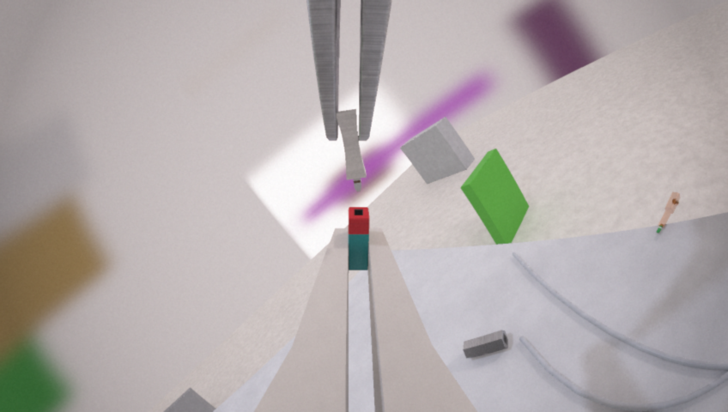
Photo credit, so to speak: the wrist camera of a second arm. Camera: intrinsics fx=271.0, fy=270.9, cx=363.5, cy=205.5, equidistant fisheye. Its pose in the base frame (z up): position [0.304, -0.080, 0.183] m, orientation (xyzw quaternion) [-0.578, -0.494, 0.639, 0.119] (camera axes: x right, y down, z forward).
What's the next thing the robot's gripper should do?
Tilt the held component's rear end 9 degrees to the right, pivoting on its tip. Shift the held component 2.8 mm away from the viewer. Then push it straight in.

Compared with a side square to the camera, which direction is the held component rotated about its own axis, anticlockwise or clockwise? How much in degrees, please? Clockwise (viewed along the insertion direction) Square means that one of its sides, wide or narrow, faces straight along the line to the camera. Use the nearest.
Hard to tell from this view: probably between 23 degrees clockwise and 17 degrees anticlockwise. A closer look or another angle would help.

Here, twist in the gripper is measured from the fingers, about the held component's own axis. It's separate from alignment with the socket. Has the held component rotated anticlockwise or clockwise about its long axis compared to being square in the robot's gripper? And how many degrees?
Unclear from this view: probably between 8 degrees clockwise and 31 degrees anticlockwise. A closer look or another angle would help.

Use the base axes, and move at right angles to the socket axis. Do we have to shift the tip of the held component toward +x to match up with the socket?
No

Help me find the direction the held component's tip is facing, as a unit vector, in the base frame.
[-0.04, -0.55, -0.84]

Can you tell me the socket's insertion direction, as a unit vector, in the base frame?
[0.00, -0.67, -0.75]

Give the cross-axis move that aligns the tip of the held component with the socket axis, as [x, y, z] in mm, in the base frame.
[-2.6, -0.6, 0.6]

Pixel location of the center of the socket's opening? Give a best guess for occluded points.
[358, 212]

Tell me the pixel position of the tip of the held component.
[358, 190]

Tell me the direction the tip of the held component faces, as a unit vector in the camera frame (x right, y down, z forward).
[0.14, 0.89, 0.44]

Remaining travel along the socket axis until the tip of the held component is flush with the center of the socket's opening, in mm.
9.8 mm

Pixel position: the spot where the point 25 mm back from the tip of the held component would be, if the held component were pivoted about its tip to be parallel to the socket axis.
[359, 117]

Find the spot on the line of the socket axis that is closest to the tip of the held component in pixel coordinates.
[358, 187]

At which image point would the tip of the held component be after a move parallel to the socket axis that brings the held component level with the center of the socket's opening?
[358, 215]

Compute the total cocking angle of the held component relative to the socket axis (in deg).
9 degrees
